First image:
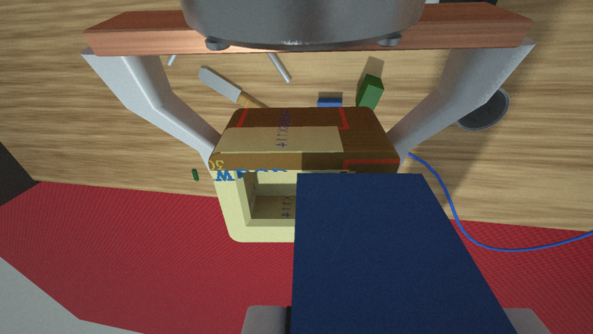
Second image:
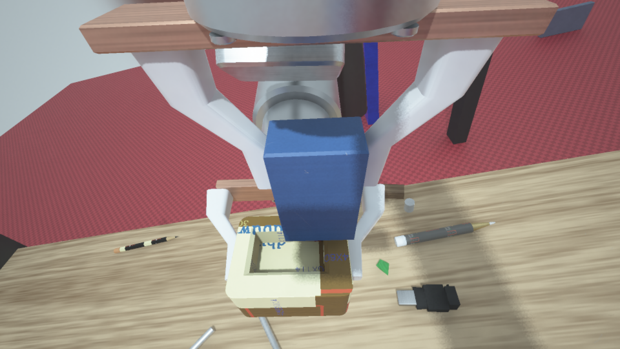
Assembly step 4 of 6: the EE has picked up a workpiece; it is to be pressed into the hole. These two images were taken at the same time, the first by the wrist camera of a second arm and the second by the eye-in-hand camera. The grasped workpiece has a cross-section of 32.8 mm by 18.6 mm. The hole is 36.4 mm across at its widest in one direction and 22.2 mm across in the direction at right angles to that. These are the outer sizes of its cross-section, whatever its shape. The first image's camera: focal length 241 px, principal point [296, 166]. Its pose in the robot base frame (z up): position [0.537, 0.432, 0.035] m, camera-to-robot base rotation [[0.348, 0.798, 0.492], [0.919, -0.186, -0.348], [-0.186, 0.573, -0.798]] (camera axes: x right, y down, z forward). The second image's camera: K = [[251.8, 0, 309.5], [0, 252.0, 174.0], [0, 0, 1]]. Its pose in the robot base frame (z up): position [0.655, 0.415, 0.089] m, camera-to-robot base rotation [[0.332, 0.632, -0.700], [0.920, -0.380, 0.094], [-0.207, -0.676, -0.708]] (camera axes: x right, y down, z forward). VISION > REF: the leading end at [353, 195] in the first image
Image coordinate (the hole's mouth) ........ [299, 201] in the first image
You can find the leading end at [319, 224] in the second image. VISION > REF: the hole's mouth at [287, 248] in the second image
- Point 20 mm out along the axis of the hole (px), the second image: [283, 227]
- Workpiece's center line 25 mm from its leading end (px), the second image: [317, 194]
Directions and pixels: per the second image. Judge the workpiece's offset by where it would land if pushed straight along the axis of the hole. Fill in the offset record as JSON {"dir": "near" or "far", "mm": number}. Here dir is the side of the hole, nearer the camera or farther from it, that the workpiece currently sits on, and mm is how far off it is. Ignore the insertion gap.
{"dir": "far", "mm": 7.2}
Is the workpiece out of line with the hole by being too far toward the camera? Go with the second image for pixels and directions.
No
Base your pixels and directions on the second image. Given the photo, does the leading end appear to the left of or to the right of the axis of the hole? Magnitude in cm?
1.71 cm right
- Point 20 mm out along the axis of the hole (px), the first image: [298, 253]
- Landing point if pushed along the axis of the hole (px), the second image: [319, 231]
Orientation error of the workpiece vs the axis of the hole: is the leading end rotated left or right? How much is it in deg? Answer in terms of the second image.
1° right
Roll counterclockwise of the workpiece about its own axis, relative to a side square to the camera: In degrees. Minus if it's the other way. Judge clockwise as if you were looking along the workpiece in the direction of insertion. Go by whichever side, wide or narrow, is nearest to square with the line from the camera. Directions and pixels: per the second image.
-1
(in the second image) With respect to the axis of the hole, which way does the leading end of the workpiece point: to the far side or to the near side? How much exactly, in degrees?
1° to the far side
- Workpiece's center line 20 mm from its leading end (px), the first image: [367, 258]
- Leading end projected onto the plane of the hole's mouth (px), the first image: [349, 180]
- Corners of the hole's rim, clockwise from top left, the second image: [254, 229], [322, 228], [324, 269], [248, 271]
